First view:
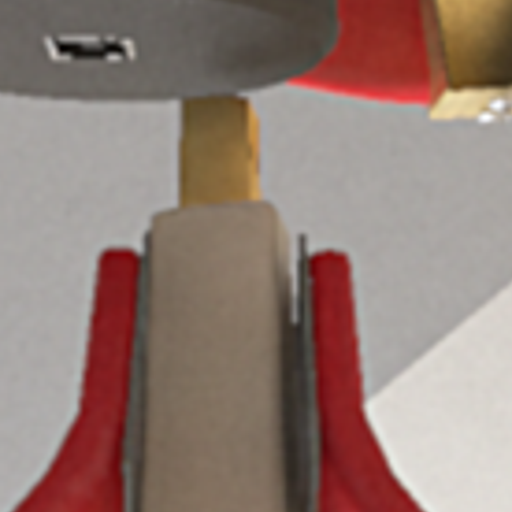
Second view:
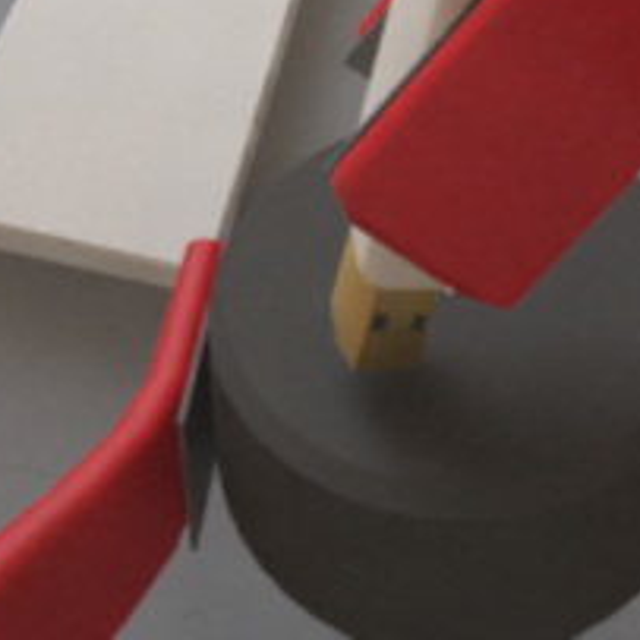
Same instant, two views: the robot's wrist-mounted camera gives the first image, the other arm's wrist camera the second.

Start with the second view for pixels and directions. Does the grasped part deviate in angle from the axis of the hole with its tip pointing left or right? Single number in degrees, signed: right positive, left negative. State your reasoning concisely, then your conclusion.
Tip at (377, 337)
10 mm back along its center line: (403, 249)
If it were straight, that would be at (376, 244)
The difference has a component of 27.2 px right
At about 11.31 px/mm, that's 27.2 / 11.31 = 2.4 mm
Its back end leans asin(2.4 / 10) = 14° that way, so its tip points left
=> -14
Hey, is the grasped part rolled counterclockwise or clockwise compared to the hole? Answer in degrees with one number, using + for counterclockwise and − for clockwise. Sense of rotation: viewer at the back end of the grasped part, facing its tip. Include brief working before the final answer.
Across its tip, its midline runs from (334, 337) to (419, 337)
Matched to the hole, that would run from (334, 328) to (420, 345)
So it's rolled about 13° counterclockwise
=> 13
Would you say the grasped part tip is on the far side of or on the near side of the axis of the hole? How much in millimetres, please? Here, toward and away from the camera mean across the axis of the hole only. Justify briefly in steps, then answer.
The second view: tip at (377, 337), hole at (479, 259)
The first view: tip at (221, 110), hole at (91, 48)
Let g be the gap along the axis, d the offset away from the second view's camera, and s the offset to the right in the second view
s ≈ -9.8 mm
In the second view it looks -6.4 mm out along the axis: 0.74 g + 0.67 d + 0.04 s = -6.4
In the first view it looks 14.7 mm across the axis (right is positive): -0.99 d - 0.12 s = 14.7
Solving: g = 4.2 mm, d = -13.7 mm
=> Near side, 13.7 mm
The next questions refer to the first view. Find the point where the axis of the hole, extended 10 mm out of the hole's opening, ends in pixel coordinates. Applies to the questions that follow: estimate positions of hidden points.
(83, 150)
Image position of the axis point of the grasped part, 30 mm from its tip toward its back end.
(221, 425)
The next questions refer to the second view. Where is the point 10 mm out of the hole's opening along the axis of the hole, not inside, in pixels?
(480, 177)
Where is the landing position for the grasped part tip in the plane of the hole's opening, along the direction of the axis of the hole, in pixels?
(378, 373)
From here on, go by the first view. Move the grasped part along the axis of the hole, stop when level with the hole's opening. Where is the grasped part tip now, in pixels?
(222, 72)
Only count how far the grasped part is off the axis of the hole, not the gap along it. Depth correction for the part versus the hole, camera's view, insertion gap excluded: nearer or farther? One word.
nearer
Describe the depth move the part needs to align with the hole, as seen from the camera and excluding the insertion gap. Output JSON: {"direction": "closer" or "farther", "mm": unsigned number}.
{"direction": "closer", "mm": 8.9}
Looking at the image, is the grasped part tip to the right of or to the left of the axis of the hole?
Right
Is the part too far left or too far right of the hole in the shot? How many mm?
Right, 14.2 mm
